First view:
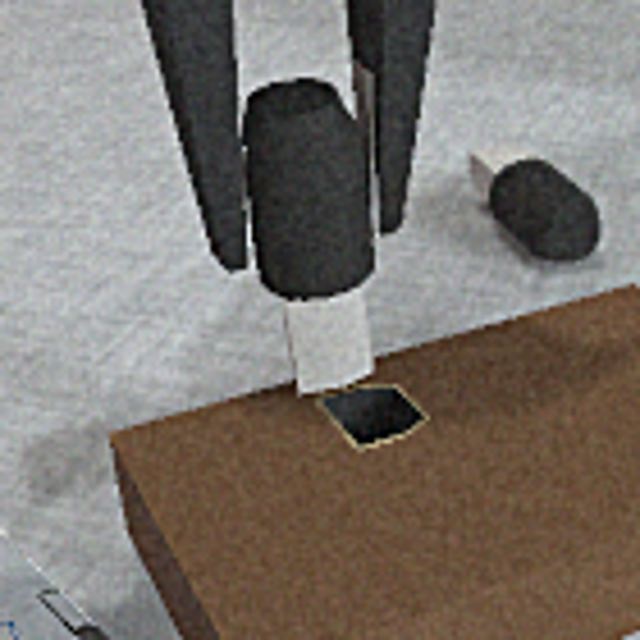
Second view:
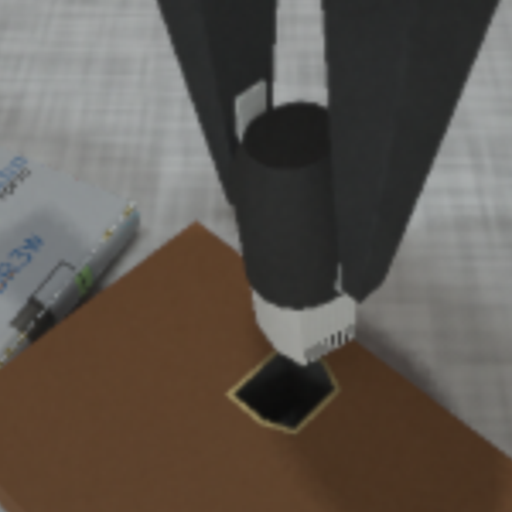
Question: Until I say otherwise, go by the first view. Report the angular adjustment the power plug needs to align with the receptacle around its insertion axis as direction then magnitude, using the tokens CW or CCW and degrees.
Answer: CCW 16
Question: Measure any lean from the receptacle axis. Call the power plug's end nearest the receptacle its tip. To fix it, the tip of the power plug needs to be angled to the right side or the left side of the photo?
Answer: It needs to be angled to the left side.
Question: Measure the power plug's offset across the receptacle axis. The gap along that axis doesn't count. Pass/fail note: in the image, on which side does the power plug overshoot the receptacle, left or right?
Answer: Left
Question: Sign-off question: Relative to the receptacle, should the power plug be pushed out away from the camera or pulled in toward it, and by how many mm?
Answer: In toward the camera, 6 mm
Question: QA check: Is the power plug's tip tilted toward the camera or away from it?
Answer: The tip is tilted 4° away from the camera.
